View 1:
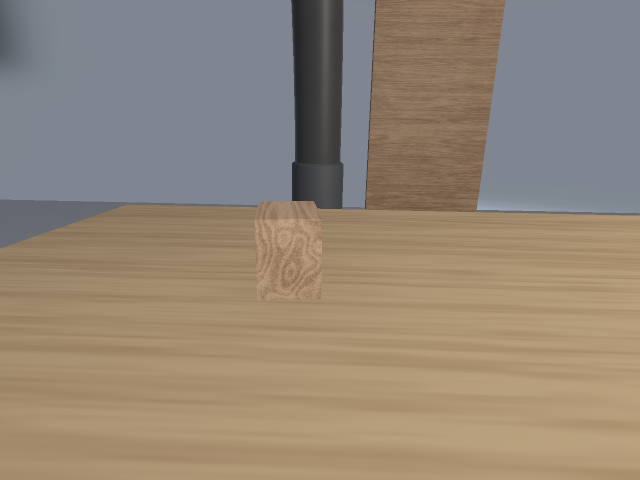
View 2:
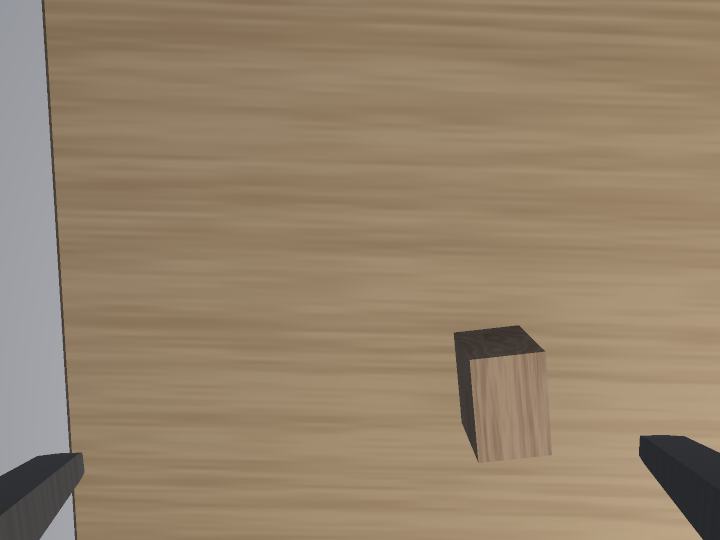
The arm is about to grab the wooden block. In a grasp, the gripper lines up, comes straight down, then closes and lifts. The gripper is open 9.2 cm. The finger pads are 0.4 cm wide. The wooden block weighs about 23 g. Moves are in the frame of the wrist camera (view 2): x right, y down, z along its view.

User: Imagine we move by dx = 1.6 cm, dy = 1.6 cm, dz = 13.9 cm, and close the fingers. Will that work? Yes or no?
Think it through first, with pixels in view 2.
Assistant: Open fingertips: [283, 391] and [516, 384]
Their height above the table: 1.6 cm
Way in: a finger hits the wooden block at [530, 398].
Answer: No

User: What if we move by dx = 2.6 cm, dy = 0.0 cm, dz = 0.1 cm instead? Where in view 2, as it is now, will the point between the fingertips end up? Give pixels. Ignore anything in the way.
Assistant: [517, 451]

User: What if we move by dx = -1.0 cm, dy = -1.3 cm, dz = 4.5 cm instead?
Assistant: [318, 344]
